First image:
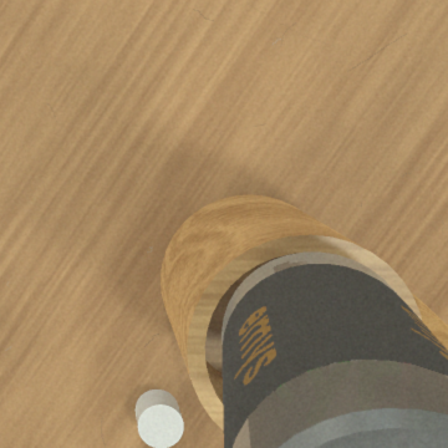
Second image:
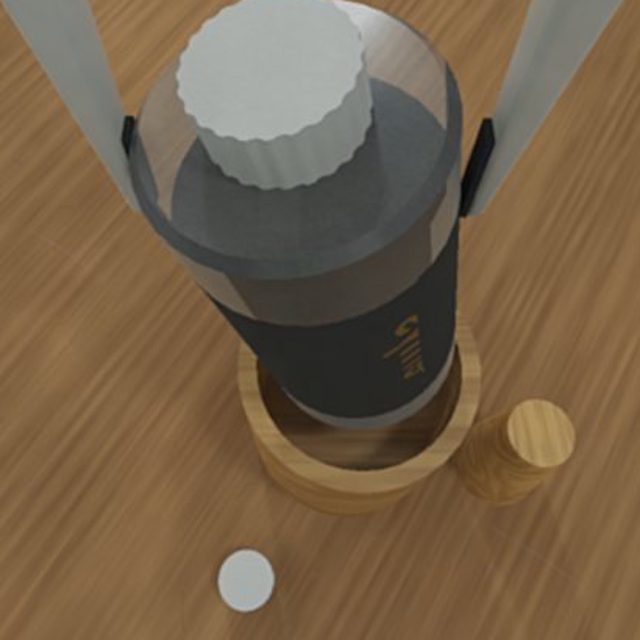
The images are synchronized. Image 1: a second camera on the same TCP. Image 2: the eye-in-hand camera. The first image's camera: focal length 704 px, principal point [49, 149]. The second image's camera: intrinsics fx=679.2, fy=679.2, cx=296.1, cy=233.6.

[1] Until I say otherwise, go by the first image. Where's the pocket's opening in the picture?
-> [305, 350]

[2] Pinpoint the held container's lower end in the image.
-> [314, 338]

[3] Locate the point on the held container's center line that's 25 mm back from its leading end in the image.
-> [327, 373]

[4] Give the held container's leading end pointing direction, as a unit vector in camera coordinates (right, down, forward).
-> [0.23, -0.08, 0.97]

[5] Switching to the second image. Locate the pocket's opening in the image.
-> [358, 363]

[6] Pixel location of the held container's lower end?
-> [360, 338]

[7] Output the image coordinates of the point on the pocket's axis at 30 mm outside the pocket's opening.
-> [367, 328]

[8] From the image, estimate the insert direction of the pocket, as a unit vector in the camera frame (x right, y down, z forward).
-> [0.01, 0.46, 0.89]

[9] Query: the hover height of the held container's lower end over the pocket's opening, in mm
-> 6.0

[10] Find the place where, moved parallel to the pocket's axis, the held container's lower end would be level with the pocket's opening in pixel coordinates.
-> [359, 344]

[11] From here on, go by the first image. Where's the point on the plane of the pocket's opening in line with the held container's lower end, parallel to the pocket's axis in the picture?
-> [307, 331]

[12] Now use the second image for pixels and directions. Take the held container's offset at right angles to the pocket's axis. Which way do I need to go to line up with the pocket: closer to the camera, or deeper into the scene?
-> Closer to the camera.

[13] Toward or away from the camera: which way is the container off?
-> Away from the camera

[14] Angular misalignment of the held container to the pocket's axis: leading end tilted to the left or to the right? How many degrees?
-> 10 deg right

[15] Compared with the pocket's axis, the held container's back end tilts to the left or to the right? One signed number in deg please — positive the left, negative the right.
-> 10
